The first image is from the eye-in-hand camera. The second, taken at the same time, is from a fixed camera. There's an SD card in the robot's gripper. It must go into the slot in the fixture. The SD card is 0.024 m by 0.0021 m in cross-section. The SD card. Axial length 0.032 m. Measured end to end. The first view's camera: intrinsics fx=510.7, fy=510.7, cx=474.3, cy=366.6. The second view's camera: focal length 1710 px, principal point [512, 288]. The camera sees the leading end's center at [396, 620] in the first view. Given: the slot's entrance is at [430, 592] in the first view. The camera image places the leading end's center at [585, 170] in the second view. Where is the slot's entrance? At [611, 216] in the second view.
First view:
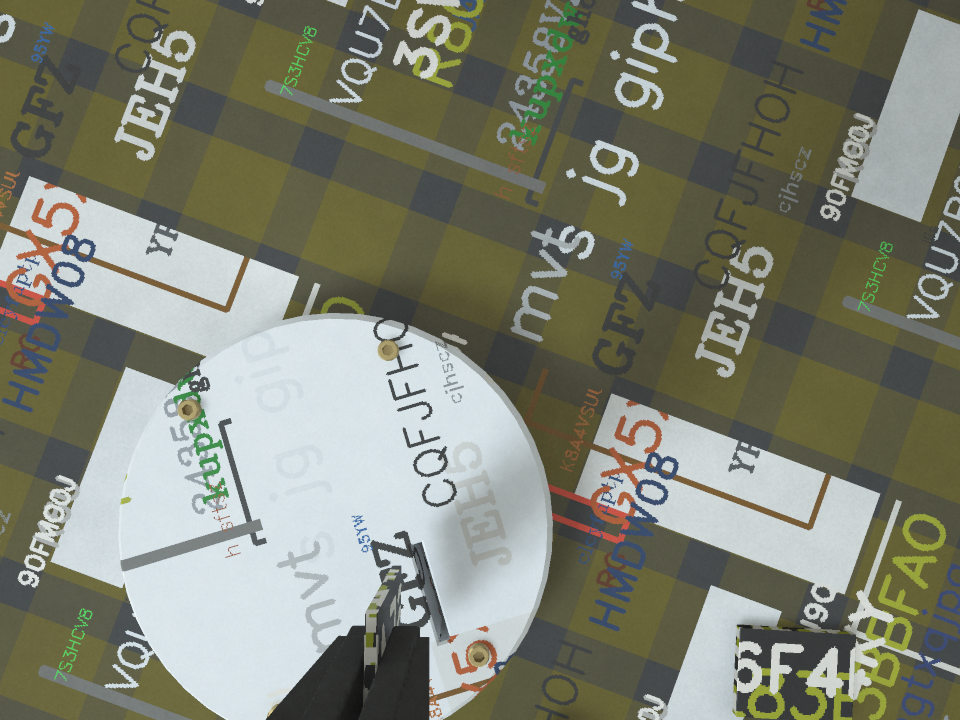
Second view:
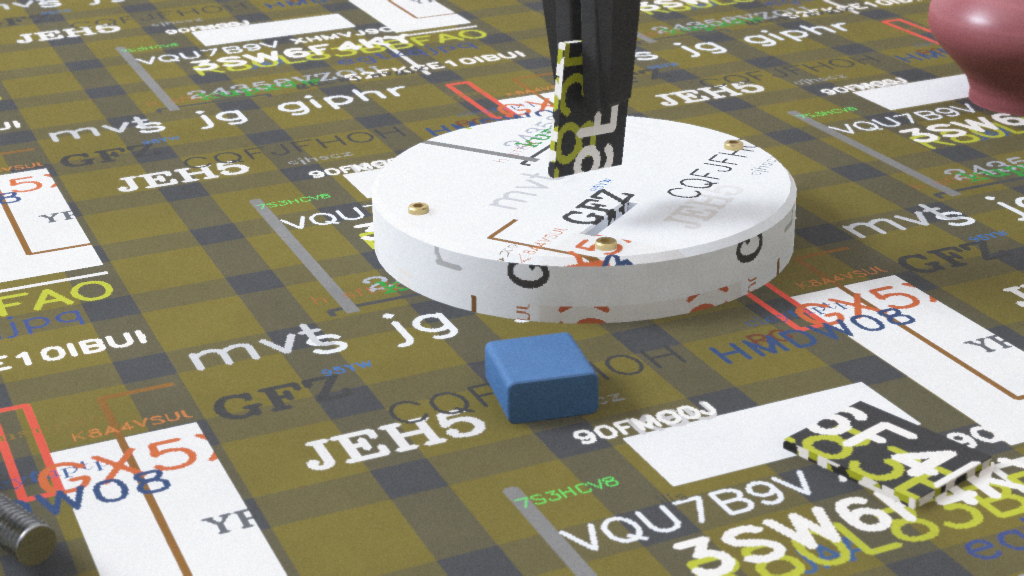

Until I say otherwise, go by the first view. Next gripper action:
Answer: Swing the SD card's tail end 7 deg farther from the camera, pivoting on its leading end. Twist it 17 deg counterclockwise, as seen from its tail end. Shift the SD card 6.2 mm right and 3.4 mm closer to the camera. Then guide it straight in.
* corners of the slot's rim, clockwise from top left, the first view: [410, 546], [421, 542], [450, 639], [439, 643]
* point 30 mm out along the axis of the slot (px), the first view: [417, 661]
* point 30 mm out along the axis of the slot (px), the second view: [611, 96]
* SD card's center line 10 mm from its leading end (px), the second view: [589, 130]
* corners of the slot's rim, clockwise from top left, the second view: [582, 233], [627, 199], [638, 201], [593, 235]
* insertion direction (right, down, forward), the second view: [0.02, 0.92, 0.40]
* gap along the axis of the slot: 10.5 mm
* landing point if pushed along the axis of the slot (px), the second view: [585, 211]
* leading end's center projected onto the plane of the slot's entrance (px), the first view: [402, 600]
